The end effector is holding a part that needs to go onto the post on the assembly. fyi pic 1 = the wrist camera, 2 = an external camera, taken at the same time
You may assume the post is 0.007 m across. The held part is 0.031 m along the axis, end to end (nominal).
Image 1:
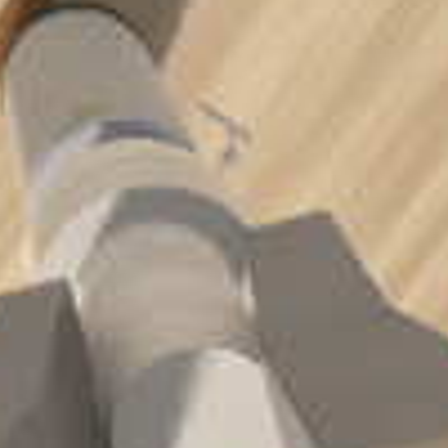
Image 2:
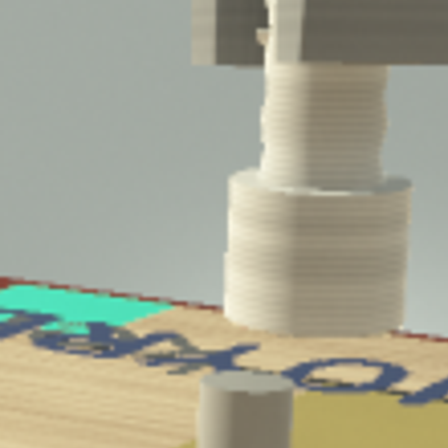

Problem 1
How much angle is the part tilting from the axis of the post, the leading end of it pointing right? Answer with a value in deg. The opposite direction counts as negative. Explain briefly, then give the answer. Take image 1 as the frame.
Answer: Leading end at (134, 245)
30 mm back along its center line: (198, 425)
If it were straight, that would be at (197, 425)
The difference has a component of 1.2 px right
At about 20.83 px/mm, that's 1.2 / 20.83 = 0.1 mm
Its back end leans asin(0.1 / 30) = 0° that way
Answer: 0

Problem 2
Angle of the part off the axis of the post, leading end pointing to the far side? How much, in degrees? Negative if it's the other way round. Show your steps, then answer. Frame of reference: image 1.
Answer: Leading end at (134, 245)
30 mm back along its center line: (198, 425)
If it were straight, that would be at (197, 425)
The difference has a component of 0.1 px to the far side
At about 19.22 px/mm, that's 0.1 / 19.22 = 0.0 mm
Its back end leans asin(0.0 / 30) = 0° that way
Answer: 0

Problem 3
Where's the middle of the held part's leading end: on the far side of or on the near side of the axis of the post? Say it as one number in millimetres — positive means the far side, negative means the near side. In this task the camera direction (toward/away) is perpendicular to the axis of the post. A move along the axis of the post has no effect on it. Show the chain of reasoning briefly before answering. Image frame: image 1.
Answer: Image 1: leading end at (134, 245), post at (152, 300)
Image 2: leading end at (313, 320), post at (247, 381)
Let g be the gap along the axis, d the offset away from image 1's camera, and s the offset to the right in image 1
s ≈ 0.1 mm
In image 1 it looks -3.5 mm out along the axis: 0.33 g + 0.94 d = -3.5
In image 2 it looks 4.8 mm out along the axis: 0.97 g - 0.1 d - 0.2 s = 4.8
Solving: g = 4.4 mm, d = -5.3 mm
Answer: -5.3
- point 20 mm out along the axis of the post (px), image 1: (192, 414)
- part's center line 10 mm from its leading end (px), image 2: (320, 190)
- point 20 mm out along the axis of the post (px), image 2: (259, 119)
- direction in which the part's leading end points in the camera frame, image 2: [0.00, 0.98, 0.22]
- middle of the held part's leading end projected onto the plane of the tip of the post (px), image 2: (310, 377)
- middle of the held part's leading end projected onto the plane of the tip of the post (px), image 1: (127, 224)
